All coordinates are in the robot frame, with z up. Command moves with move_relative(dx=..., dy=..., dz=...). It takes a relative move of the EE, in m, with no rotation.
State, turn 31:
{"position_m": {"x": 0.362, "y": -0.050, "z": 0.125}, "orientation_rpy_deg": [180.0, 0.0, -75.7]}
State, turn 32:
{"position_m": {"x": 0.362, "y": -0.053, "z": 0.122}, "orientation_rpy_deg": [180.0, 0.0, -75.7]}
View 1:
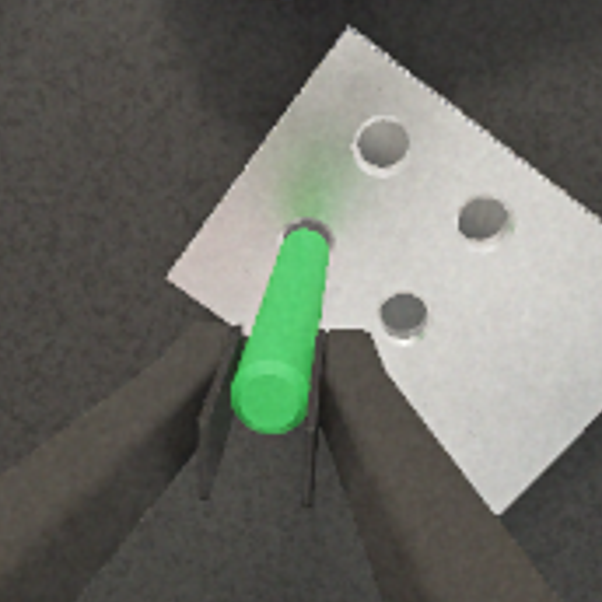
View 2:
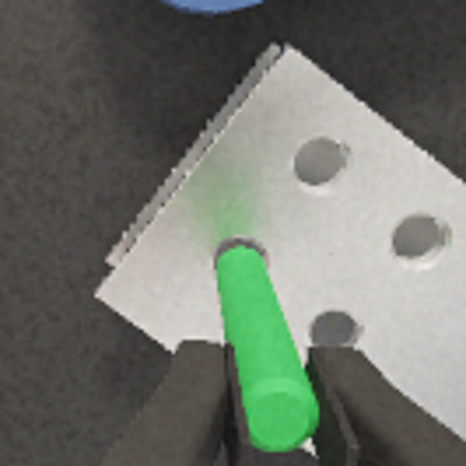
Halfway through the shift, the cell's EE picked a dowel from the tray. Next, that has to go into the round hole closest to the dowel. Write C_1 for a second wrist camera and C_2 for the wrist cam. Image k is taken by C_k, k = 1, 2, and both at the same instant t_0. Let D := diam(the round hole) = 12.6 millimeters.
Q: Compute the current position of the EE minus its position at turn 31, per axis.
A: {"x": 0.000, "y": -0.003, "z": -0.003}
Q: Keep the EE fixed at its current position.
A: move_relative(dx=0.000, dy=0.000, dz=0.000)
